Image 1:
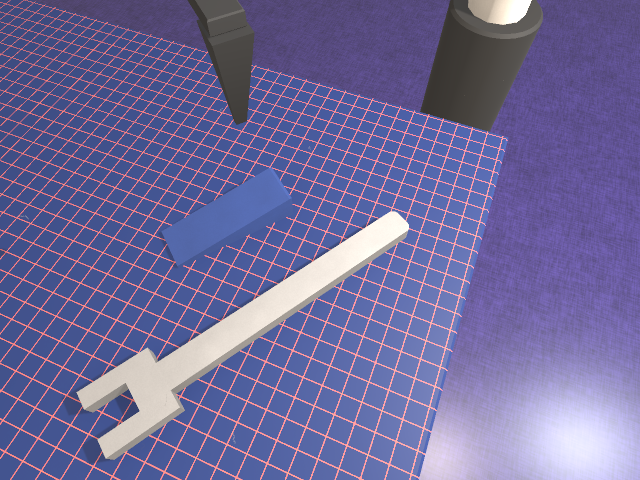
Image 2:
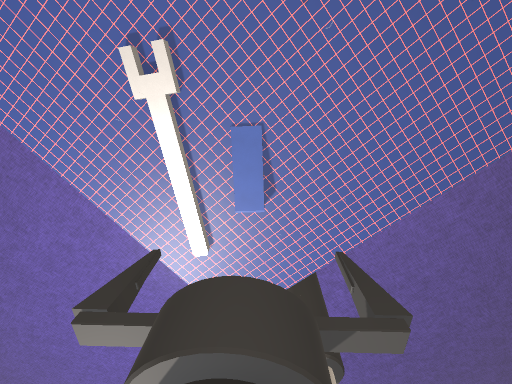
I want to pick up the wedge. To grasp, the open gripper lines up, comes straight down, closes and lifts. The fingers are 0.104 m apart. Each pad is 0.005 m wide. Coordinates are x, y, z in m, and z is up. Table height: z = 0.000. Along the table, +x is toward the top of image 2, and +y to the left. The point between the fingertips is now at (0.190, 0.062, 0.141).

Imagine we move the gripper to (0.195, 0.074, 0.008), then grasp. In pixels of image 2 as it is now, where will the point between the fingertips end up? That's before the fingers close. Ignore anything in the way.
(244, 176)

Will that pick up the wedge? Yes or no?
Yes
